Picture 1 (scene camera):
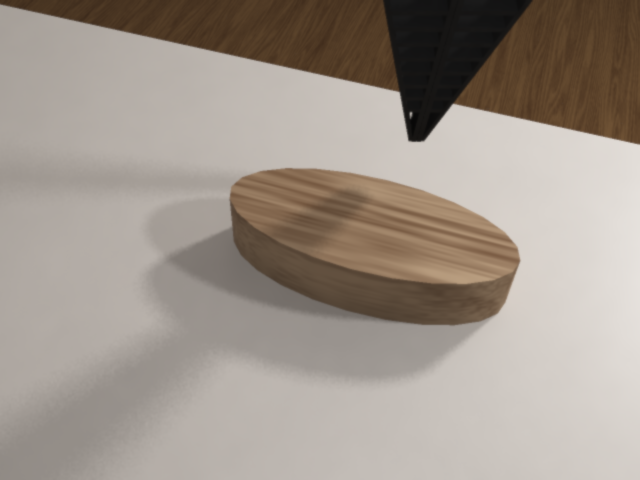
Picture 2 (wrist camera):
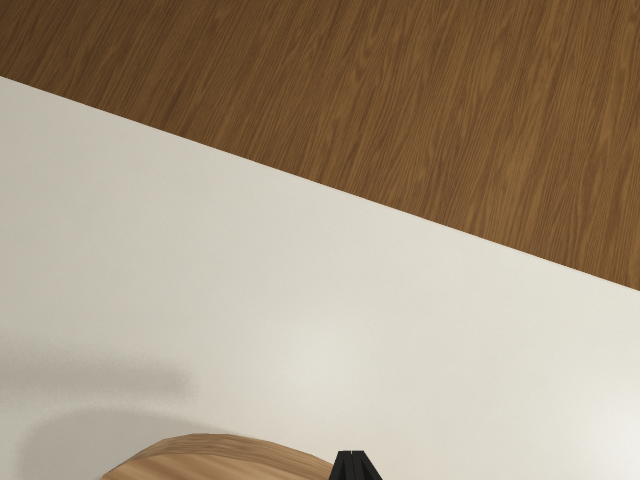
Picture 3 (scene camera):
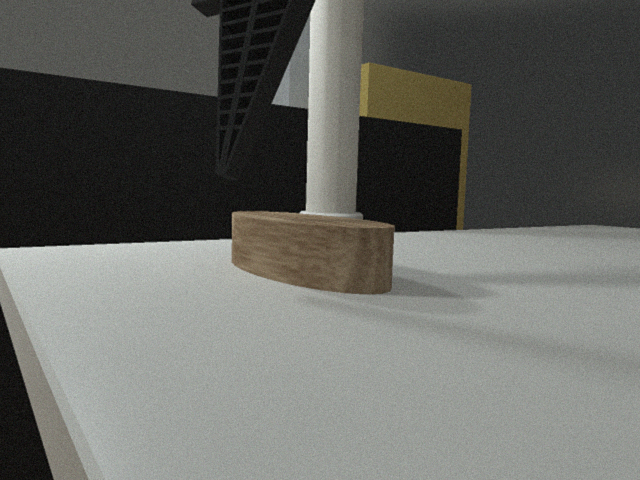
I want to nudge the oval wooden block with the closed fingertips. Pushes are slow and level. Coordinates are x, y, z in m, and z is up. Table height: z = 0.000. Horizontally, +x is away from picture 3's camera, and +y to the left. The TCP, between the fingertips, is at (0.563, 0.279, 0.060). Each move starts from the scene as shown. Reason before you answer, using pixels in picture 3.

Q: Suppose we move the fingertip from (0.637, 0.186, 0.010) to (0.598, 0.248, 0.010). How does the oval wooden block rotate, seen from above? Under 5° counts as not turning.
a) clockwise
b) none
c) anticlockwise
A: Center of mass: (302, 244)
Path: (368, 248) to (281, 252)
Looking along the push, its line passes 0.020 m right of the center of mass.
Pushing on the right turns it counterclockwise.
Answer: c

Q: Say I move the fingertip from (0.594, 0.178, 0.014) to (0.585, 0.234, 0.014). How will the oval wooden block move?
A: Center of mass: (302, 244)
Path: (385, 250) to (301, 250)
Looking along the push, its line passes 0.001 m right of the center of mass.
That leaves almost no lever to turn it.
Answer: It slides along with almost no turn.

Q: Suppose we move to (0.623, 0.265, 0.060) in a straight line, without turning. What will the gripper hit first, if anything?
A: Path of the gripper's tip: (227, 177) to (262, 179)
Height above the table: 0.060 m to 0.060 m
Nothing is in the way.
Answer: Nothing
